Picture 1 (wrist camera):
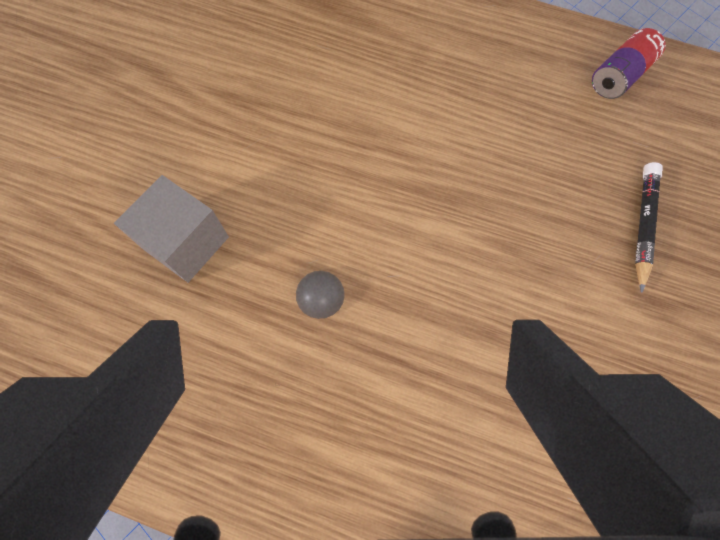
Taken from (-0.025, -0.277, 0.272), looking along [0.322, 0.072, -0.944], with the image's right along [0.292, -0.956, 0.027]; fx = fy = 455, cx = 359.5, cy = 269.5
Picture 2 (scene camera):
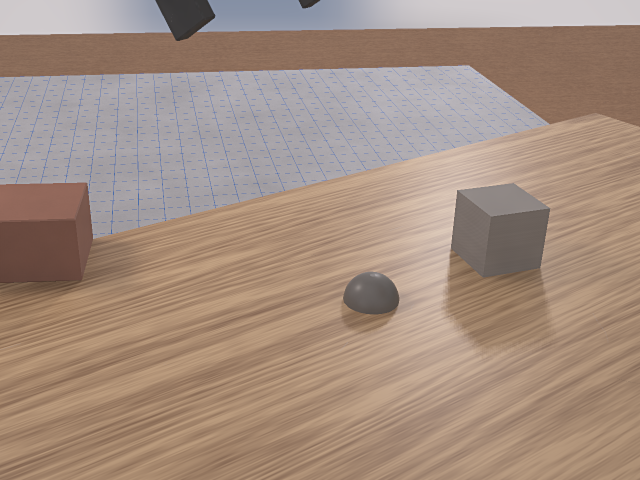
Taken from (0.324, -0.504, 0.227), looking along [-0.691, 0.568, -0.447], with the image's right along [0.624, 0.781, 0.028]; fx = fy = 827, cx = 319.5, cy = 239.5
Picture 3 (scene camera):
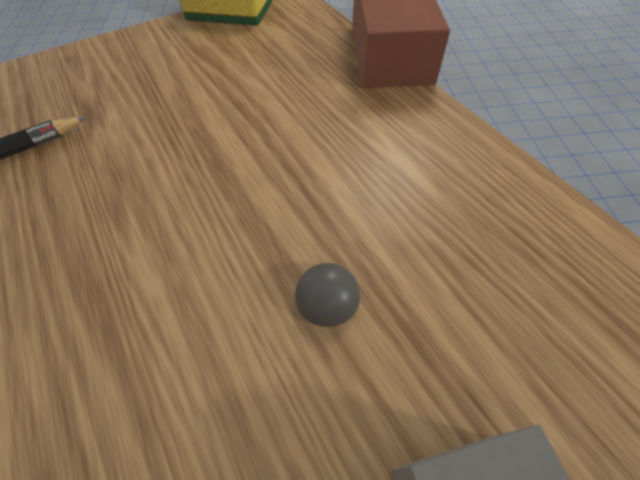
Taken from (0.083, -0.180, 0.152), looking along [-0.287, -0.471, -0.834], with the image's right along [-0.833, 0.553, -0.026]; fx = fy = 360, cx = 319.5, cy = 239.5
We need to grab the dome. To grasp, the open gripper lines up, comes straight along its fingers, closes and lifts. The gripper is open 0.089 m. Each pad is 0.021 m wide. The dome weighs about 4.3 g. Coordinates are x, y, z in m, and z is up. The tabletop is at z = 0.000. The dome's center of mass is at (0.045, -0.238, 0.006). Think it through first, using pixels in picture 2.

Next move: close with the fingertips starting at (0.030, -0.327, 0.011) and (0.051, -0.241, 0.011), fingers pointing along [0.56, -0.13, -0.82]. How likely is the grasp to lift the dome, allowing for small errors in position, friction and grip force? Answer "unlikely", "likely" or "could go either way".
Open fingertips: (214, 322) and (376, 287)
Their height above the table: 0.011 m
Way in: a finger hits the dome at (368, 272).
Answer: unlikely
